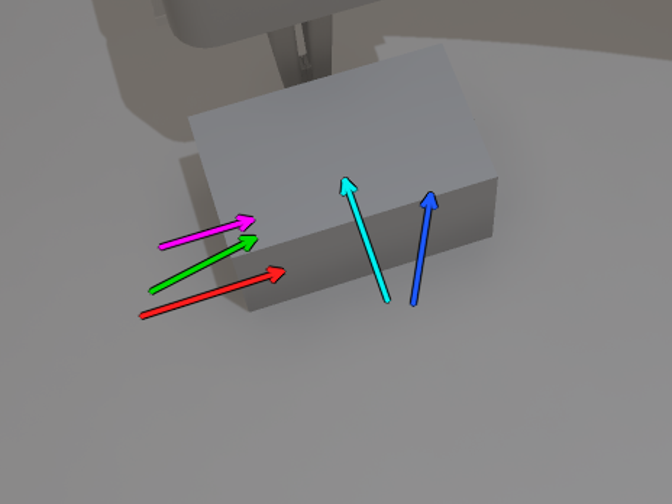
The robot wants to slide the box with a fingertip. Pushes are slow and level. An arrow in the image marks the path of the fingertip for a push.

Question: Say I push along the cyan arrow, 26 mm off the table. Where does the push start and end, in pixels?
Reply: From [387, 300] to [345, 180]

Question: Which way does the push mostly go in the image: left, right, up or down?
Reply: up

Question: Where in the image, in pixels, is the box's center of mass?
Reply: [344, 178]

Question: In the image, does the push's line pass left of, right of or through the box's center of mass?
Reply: Through it

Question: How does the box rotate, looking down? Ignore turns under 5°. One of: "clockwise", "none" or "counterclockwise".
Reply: none
